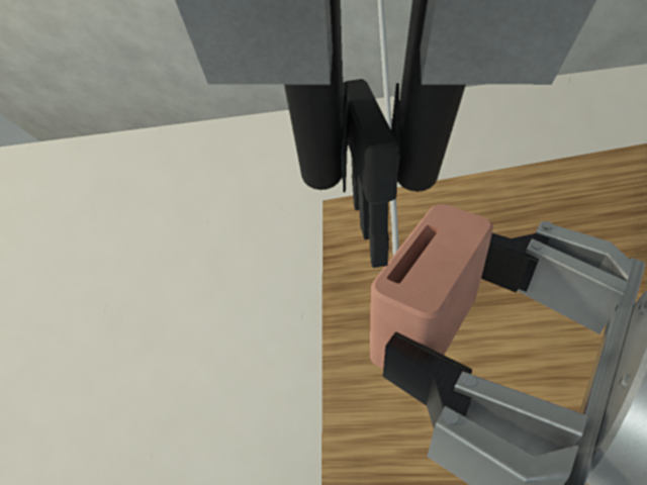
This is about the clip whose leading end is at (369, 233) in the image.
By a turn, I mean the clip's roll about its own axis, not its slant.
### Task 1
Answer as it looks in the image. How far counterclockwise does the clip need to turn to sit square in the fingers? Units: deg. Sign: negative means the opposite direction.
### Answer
-12
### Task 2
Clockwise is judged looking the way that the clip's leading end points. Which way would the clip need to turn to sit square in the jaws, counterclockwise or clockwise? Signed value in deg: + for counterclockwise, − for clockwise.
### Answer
-12
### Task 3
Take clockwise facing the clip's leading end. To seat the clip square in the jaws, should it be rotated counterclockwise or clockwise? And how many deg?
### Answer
12 degrees counterclockwise
